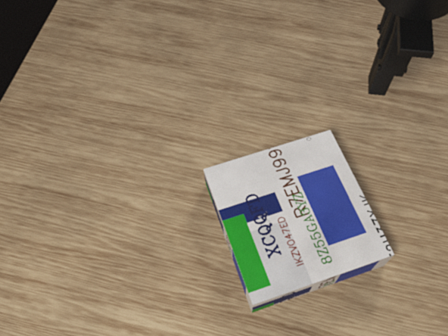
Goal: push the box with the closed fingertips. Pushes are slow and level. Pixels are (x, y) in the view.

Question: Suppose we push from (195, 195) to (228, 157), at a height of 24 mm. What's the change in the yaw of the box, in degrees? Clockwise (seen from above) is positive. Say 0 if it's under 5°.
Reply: 21
